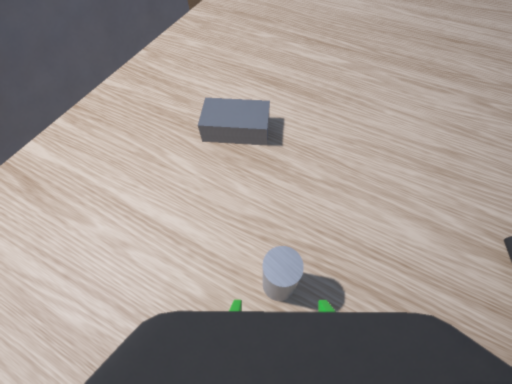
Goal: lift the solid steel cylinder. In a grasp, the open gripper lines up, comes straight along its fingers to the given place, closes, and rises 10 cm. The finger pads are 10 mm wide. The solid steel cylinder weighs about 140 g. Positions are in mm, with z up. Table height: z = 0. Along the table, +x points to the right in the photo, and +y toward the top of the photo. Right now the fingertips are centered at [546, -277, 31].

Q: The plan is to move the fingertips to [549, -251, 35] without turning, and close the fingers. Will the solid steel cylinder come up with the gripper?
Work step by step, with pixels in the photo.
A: Open fingertips: [246, 260] and [318, 260]
Their height above the table: 35 mm
Way in: clear.
The fingers overlap it by 16 mm from their tips.
Width at the pads: 21 mm
Once gripped, the pads press on it head-on.
Weight: about 140 g
Center of mass: [280, 275]
The pads can hold that.
Answer: Yes.
